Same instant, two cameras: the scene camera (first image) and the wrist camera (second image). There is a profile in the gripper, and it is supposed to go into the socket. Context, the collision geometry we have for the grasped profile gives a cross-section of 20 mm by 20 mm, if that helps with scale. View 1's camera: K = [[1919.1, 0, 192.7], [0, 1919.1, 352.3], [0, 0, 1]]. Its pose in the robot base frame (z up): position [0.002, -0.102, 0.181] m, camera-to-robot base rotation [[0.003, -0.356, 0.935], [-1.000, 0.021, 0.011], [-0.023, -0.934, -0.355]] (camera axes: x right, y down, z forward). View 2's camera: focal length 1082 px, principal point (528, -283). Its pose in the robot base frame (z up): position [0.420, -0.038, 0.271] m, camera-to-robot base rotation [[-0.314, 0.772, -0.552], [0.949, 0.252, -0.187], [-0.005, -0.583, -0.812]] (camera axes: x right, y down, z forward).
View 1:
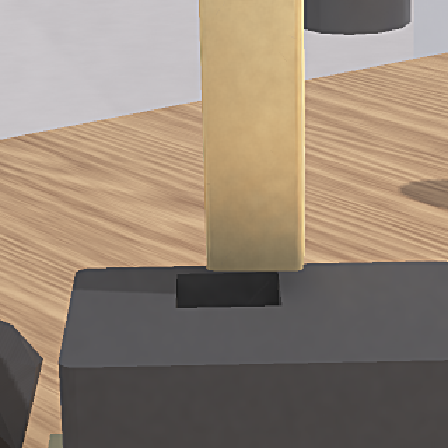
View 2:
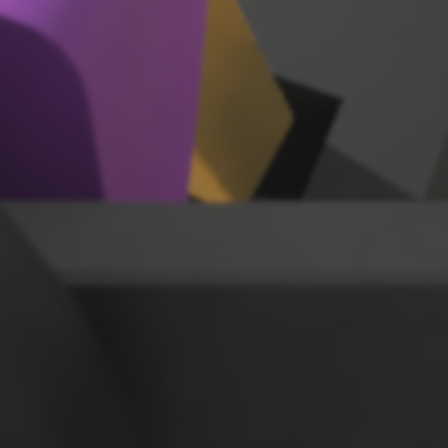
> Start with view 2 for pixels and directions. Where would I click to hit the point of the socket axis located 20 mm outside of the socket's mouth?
(249, 104)
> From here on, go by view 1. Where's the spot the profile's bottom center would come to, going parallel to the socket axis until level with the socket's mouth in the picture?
(257, 280)
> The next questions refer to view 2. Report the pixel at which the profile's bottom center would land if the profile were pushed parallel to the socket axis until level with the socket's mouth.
(230, 151)
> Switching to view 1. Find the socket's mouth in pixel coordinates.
(228, 289)
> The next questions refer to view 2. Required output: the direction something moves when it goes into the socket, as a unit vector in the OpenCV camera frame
[0.01, 0.58, 0.81]
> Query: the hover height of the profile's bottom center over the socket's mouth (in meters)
0.0061 m
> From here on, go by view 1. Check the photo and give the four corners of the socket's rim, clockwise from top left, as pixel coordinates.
(176, 274), (278, 272), (282, 305), (175, 308)
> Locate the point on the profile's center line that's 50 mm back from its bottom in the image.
(252, 19)
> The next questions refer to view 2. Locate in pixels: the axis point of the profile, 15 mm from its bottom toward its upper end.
(205, 117)
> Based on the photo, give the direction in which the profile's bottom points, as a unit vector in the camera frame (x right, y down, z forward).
[-0.02, 0.62, 0.79]
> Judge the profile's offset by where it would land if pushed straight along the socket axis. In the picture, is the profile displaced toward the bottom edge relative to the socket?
Yes
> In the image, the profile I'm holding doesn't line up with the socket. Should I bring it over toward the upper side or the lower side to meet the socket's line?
upper
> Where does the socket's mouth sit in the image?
(271, 134)
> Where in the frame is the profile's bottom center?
(222, 143)
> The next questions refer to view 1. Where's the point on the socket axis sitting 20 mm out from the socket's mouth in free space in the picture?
(226, 197)
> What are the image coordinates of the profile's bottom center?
(256, 253)
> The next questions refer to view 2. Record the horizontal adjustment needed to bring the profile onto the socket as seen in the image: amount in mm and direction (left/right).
7.6 mm right
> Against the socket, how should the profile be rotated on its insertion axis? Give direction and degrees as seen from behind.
Anticlockwise 4.6°
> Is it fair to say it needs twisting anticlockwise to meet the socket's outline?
Yes
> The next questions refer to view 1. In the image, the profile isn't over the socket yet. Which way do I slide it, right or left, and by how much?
Left, 6.1 mm
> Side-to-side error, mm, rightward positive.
6.1 mm
